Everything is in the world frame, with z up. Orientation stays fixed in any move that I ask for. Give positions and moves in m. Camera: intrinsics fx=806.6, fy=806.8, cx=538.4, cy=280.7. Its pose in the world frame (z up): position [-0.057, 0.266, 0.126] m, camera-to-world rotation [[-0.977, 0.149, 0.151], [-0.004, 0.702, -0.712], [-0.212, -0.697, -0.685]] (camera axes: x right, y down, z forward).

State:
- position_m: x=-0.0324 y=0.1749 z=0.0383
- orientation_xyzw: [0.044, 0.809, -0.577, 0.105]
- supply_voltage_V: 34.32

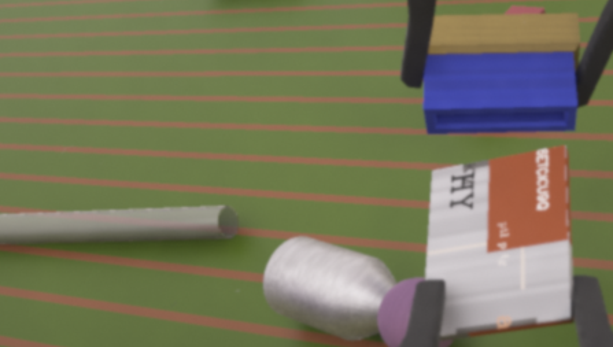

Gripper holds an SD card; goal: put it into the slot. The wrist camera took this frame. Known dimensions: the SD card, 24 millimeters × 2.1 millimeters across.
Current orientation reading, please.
[0.044, 0.809, -0.577, 0.105]

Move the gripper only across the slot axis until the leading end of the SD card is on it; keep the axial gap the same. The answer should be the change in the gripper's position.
x=0.0023 y=-0.0037 z=-0.0115
